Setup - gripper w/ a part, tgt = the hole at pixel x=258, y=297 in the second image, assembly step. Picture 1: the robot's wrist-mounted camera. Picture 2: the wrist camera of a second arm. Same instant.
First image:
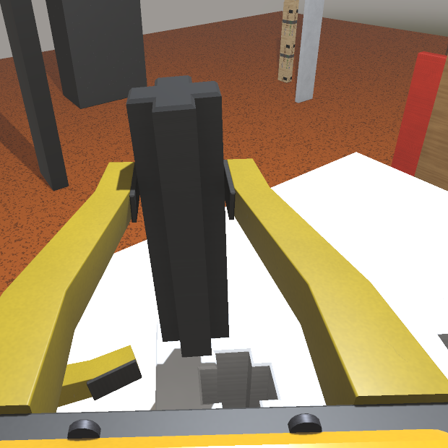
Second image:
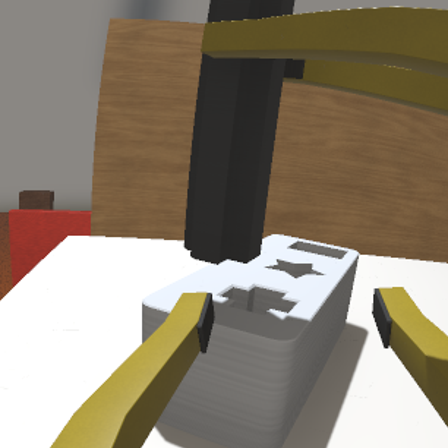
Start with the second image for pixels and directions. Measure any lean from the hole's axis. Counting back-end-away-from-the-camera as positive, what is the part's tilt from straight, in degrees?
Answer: -2 degrees

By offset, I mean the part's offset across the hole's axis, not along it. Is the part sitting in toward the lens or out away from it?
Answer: in

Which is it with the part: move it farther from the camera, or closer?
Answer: Move it farther from the camera, 12.2 mm.

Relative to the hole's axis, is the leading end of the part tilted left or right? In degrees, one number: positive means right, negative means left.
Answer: 0
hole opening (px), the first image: (237,382)
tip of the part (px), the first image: (195,329)
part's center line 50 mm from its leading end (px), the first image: (187,245)
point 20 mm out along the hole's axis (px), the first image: (238,354)
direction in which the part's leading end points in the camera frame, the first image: [0.08, 0.86, 0.50]
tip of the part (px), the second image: (221,253)
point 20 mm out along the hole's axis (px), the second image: (263,256)
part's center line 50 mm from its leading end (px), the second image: (234,132)
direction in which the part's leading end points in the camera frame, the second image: [-0.13, 0.91, 0.39]
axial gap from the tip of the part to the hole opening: 22.5 mm
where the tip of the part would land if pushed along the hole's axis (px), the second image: (217,303)
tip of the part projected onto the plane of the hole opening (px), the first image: (196,360)
